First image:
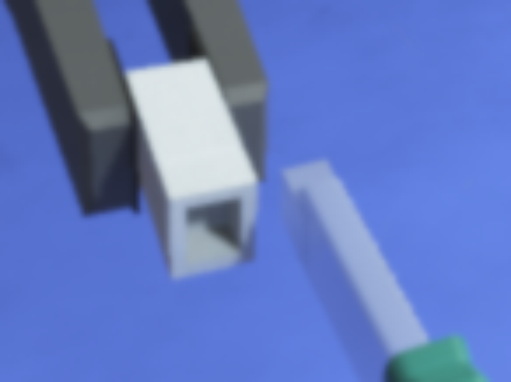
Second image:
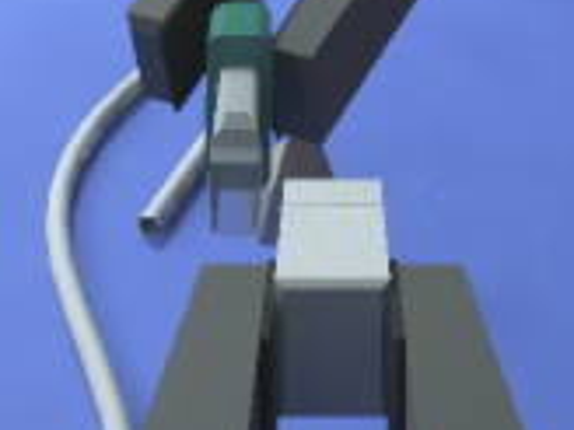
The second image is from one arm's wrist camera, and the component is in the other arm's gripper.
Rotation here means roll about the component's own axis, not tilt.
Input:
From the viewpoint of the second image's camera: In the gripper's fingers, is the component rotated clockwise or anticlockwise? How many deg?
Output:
anticlockwise, 8°

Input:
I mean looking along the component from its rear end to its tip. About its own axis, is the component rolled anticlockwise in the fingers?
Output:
no

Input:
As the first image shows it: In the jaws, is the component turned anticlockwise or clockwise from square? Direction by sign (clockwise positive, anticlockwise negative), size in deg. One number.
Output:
+8

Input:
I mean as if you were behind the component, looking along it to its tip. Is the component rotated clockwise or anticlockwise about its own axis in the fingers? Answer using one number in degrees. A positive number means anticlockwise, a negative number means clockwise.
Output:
-8
